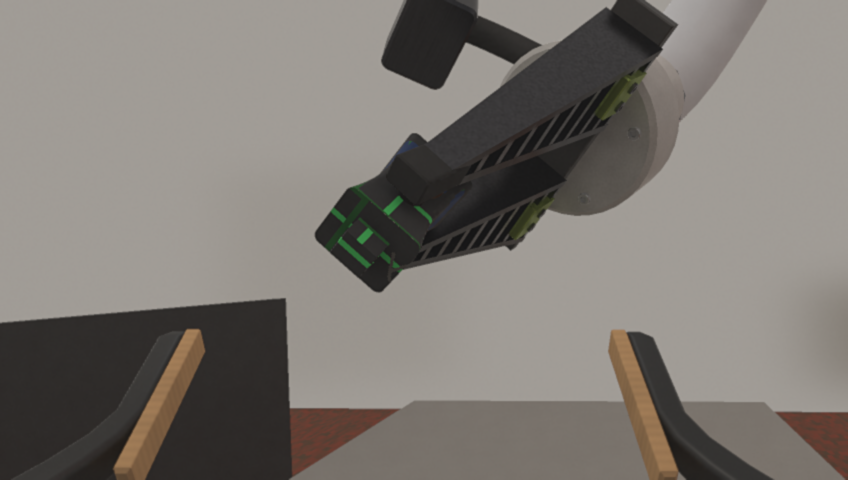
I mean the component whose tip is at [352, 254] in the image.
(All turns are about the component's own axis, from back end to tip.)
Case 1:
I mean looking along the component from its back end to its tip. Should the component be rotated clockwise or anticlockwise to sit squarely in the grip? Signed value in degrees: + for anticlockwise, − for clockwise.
-9
